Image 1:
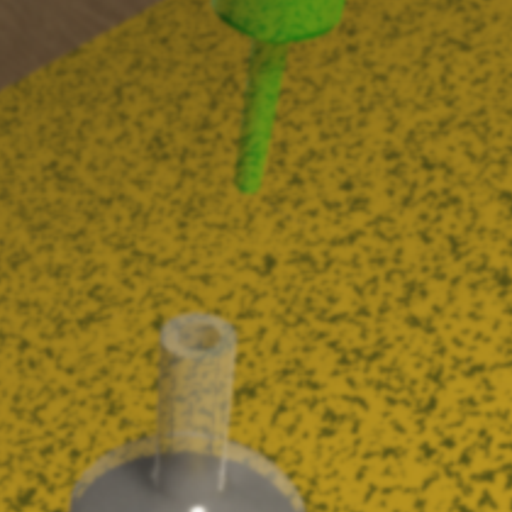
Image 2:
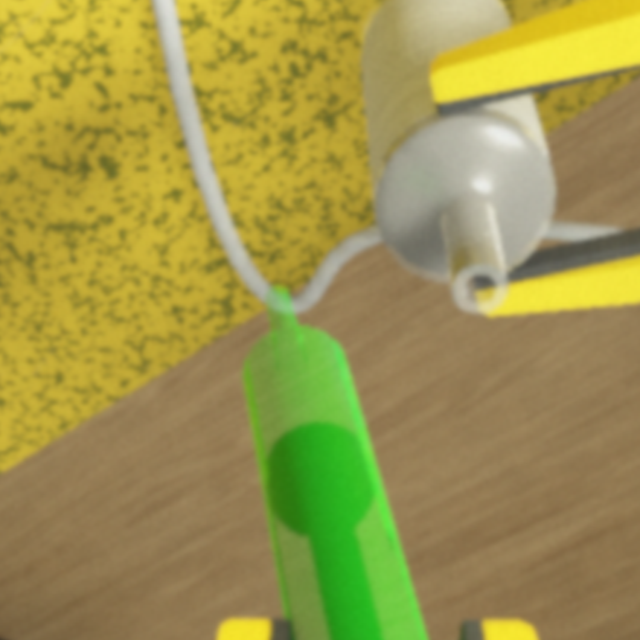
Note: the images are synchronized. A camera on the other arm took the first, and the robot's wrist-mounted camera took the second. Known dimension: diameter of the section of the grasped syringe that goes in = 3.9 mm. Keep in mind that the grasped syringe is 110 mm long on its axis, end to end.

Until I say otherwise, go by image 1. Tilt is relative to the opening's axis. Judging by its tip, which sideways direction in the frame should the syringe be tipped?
Right
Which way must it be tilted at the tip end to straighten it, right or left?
right
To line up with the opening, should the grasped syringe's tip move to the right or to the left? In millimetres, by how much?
Left, 4 mm
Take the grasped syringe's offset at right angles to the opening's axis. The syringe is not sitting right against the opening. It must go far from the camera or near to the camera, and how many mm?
Near to the camera, by 28 mm.
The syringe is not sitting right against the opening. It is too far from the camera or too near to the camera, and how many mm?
Too far from the camera, by 28 mm.
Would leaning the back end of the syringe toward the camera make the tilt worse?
Yes
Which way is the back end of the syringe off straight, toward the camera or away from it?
Toward the camera, by 6.9°.
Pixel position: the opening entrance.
(198, 336)
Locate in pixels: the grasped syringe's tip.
(246, 185)
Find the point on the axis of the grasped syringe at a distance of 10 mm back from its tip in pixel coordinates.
(258, 110)
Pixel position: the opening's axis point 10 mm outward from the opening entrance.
(203, 251)
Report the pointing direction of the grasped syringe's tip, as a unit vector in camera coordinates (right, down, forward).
[-0.05, 0.61, 0.79]
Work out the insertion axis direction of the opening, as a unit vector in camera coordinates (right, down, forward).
[0.00, 0.71, 0.71]
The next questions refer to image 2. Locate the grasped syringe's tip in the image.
(277, 296)
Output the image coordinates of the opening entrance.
(480, 289)
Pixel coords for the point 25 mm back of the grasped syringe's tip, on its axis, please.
(297, 383)
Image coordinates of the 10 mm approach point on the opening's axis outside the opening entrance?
(487, 327)
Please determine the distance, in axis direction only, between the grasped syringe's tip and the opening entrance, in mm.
1 mm
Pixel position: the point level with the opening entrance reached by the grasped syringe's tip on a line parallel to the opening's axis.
(277, 292)
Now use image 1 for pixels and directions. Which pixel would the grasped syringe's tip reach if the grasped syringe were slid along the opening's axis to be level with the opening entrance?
(245, 194)
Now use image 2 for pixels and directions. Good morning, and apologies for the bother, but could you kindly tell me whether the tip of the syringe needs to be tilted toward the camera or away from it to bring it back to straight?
Toward
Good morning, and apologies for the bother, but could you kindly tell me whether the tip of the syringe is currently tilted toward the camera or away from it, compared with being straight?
Away
